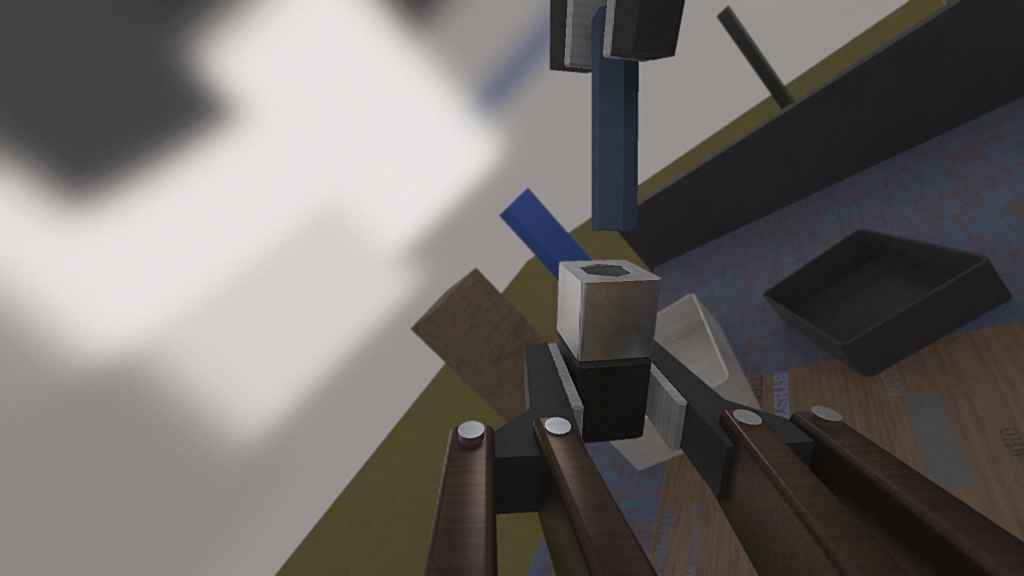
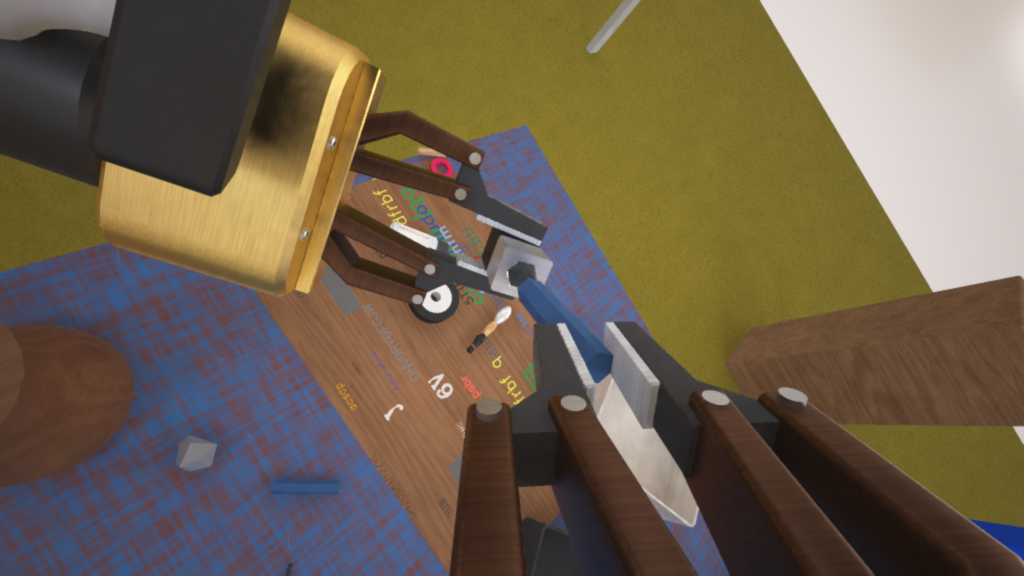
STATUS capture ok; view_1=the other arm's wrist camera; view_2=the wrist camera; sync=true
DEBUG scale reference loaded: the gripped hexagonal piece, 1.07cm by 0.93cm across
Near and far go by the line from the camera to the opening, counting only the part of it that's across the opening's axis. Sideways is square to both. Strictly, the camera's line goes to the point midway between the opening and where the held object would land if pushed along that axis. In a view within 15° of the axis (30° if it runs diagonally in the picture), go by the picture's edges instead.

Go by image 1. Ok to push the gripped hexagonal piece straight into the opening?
Not yet. Tilt the gripped hexagonal piece's tail end 3.9° to the right and 10.7° nearer to the camera, pivoting on its tip. Shift the gripped hexagonal piece 1.1 mm to the left and 2.7 mm nearer to the camera. Then slide it straight in.
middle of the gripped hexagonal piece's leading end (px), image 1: [613, 230]
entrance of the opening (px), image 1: [606, 269]
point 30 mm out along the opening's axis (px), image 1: [615, 137]
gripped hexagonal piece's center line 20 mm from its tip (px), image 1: [614, 144]
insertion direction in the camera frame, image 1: [0.00, 0.96, 0.29]
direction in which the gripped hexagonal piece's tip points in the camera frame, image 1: [0.02, 1.00, 0.10]
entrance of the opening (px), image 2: [522, 275]
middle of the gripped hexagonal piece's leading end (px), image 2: [529, 290]
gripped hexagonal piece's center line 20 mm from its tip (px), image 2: [552, 316]
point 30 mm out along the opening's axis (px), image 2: [539, 307]
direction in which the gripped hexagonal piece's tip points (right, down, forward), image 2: [-0.33, -0.42, 0.84]
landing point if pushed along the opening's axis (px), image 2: [524, 281]
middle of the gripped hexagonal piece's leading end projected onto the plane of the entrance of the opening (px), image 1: [611, 267]
